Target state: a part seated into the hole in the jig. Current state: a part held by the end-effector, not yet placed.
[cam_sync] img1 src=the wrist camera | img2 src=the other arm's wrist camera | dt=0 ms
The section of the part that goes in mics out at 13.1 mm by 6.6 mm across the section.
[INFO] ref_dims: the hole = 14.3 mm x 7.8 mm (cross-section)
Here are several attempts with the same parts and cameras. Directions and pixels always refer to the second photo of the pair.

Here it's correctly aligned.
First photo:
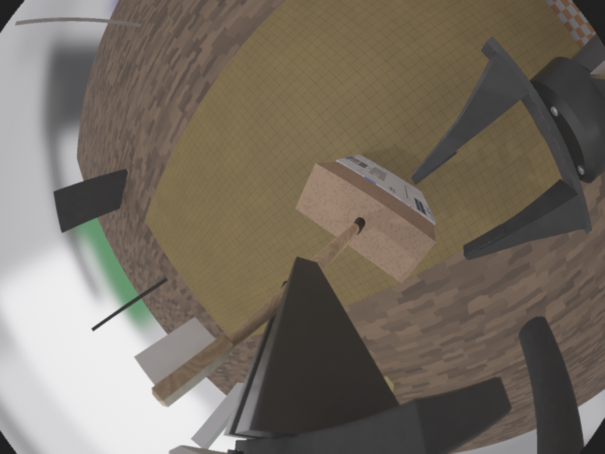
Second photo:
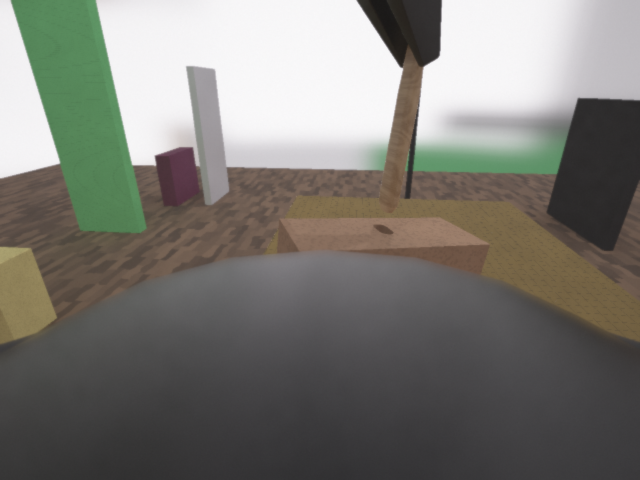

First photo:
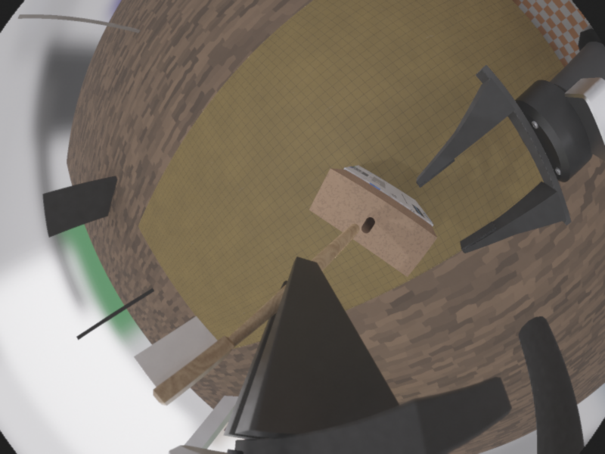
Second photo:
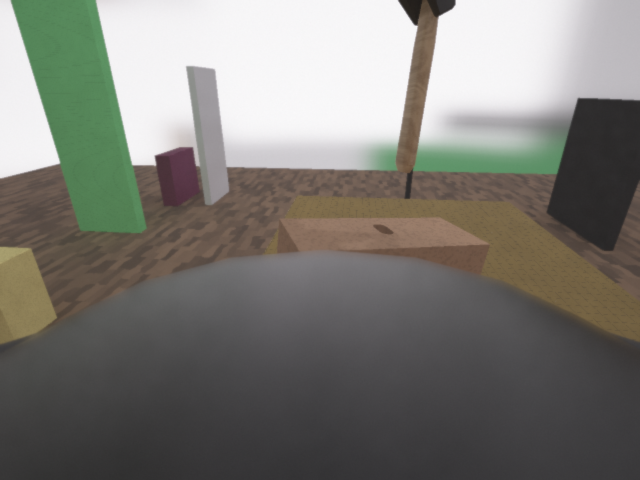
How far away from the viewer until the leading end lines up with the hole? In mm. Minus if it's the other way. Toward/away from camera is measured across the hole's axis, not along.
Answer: -2.9
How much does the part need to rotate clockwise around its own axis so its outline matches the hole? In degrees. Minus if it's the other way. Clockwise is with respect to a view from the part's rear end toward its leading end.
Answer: -6
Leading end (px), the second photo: (403,171)
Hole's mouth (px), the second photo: (383,229)
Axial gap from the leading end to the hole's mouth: 30.2 mm

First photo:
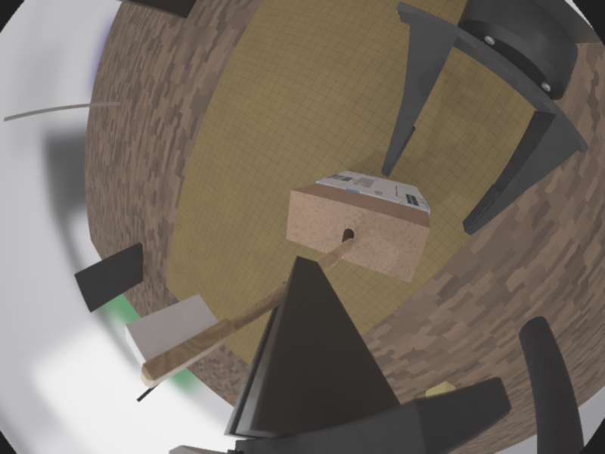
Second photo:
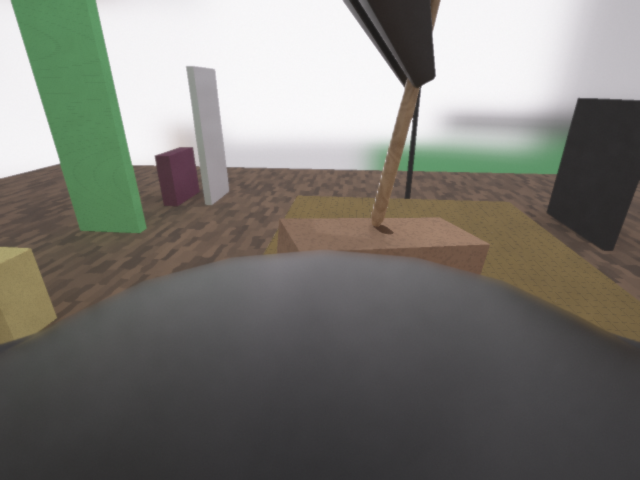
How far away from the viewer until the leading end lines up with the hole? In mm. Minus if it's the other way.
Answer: -1.6
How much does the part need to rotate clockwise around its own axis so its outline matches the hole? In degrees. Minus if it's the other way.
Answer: -29
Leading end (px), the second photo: (375,223)
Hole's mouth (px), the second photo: (383,229)
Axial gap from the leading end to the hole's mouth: 2.1 mm

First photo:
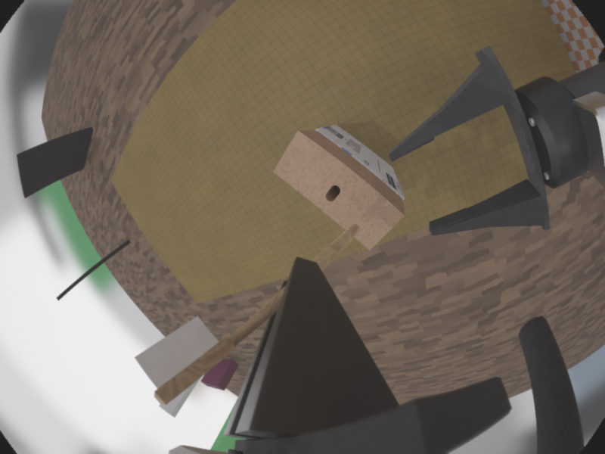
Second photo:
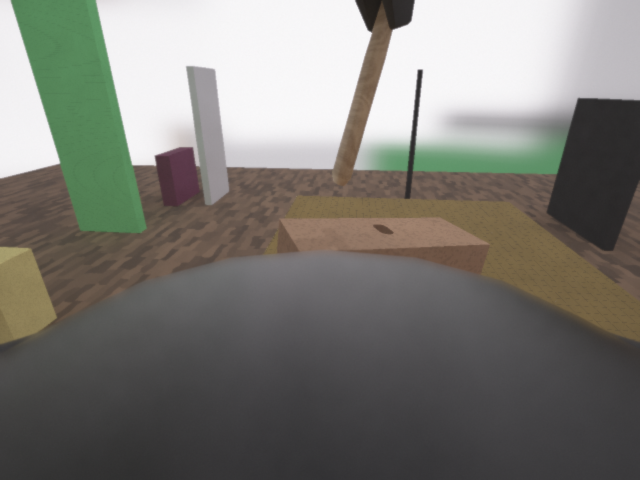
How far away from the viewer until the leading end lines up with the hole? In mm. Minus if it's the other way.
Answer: +10.7
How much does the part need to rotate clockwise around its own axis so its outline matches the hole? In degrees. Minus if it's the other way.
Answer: -1
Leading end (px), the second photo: (338,183)
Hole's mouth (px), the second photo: (383,229)
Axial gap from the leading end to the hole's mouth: 22.7 mm
